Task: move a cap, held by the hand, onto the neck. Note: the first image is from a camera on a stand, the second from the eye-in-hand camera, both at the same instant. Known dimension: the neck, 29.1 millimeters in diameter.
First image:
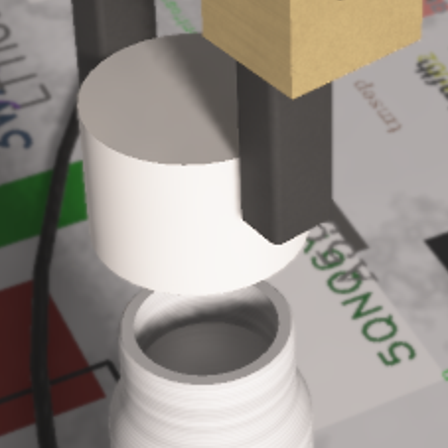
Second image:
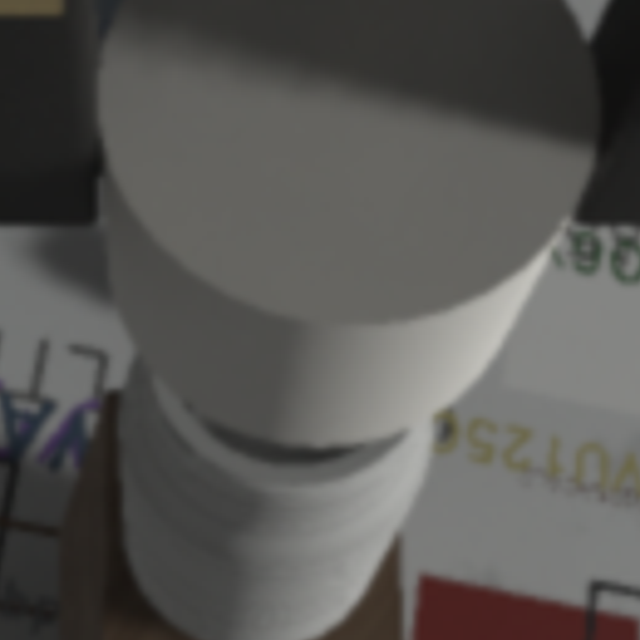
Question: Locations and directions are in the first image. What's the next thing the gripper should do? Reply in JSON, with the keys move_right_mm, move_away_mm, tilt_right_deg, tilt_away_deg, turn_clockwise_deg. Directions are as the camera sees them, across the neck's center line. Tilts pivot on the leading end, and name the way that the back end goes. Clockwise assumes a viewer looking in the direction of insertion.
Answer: {"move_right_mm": 0.2, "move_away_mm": 0.1, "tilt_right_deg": 0, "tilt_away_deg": 0, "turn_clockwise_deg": 0}
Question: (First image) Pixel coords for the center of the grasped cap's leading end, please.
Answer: (199, 222)
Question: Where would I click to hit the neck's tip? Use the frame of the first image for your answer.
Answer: (206, 323)
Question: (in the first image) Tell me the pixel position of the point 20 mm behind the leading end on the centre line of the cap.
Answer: (194, 118)
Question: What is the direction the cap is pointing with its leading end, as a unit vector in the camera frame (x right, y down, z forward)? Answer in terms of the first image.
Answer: [0.03, 0.87, 0.50]
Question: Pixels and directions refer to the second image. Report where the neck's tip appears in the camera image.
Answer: (291, 350)
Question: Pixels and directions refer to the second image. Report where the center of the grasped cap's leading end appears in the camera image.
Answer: (313, 253)
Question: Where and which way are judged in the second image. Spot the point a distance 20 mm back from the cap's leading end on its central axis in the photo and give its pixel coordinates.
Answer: (341, 127)
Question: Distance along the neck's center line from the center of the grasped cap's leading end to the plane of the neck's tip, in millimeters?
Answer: 21.2 mm
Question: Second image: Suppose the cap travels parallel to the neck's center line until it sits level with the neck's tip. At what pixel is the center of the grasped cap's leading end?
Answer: (291, 352)
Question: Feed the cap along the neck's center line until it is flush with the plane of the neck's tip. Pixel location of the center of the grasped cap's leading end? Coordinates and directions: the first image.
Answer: (205, 324)
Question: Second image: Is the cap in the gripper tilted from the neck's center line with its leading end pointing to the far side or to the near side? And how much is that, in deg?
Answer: 0°
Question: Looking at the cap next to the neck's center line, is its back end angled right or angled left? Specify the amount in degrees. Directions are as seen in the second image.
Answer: 0°
